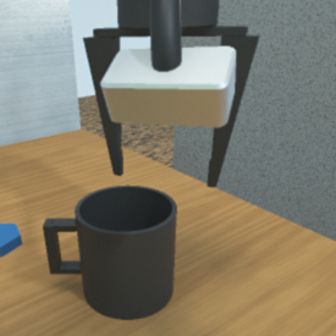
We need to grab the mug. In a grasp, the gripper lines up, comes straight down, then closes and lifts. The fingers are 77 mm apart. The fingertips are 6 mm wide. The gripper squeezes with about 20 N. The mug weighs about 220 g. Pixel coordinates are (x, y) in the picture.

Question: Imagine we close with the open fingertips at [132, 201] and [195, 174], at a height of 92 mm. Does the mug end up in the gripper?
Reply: No.
